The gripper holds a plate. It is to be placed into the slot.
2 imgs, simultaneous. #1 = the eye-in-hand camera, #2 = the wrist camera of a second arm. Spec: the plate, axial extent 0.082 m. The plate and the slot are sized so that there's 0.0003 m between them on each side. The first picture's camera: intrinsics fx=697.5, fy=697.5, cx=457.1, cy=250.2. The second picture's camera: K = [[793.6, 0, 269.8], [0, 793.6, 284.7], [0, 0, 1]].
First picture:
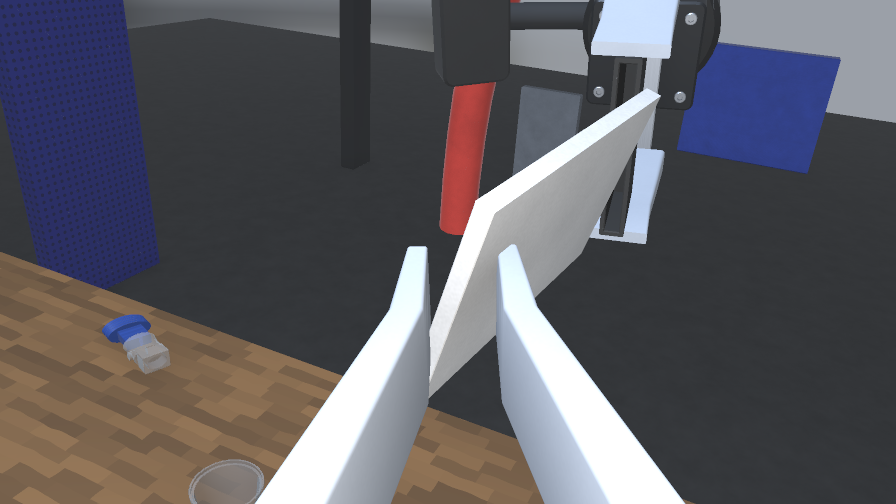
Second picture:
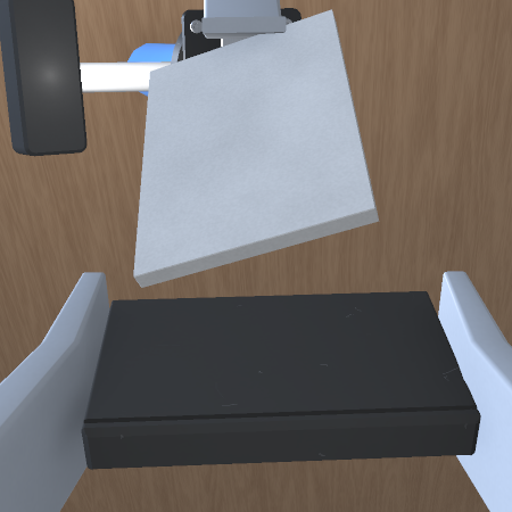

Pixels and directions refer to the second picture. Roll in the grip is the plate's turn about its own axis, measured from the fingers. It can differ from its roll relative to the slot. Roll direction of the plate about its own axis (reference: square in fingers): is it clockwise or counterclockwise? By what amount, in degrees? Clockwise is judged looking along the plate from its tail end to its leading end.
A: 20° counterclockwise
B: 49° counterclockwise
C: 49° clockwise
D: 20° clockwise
D
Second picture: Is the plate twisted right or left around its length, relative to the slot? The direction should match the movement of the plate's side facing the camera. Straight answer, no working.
left
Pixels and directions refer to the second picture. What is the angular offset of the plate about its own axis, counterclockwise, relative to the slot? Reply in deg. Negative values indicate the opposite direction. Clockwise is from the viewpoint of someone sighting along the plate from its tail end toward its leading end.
-20
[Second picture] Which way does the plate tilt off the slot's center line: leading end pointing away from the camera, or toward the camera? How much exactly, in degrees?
away, 17°
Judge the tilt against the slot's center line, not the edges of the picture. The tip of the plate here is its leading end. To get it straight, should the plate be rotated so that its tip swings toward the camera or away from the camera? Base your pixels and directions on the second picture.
Toward the camera
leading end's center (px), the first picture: [611, 177]
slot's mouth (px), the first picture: [619, 153]
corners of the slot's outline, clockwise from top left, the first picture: [619, 63], [636, 64], [618, 232], [604, 230]
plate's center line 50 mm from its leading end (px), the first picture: [524, 249]
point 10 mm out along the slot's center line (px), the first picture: [616, 164]
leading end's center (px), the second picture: [253, 250]
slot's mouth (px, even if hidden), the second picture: [271, 313]
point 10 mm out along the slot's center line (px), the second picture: [268, 287]
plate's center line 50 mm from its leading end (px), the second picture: [245, 113]
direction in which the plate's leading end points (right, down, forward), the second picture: [0.06, 0.74, -0.67]
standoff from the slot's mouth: 26.2 mm
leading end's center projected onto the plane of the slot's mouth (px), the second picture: [257, 314]
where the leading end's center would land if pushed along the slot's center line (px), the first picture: [620, 145]
